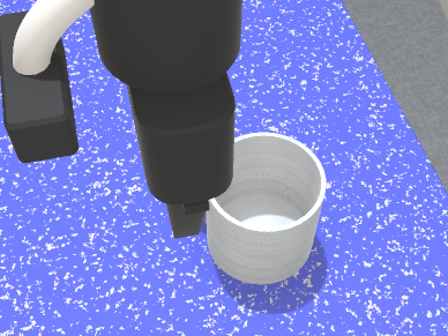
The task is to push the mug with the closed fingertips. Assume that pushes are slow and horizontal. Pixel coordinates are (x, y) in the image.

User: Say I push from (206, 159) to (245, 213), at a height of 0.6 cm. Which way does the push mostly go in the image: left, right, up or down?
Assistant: down

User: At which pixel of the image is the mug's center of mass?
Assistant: (255, 212)

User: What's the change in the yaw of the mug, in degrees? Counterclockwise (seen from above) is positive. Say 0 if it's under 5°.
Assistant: 0
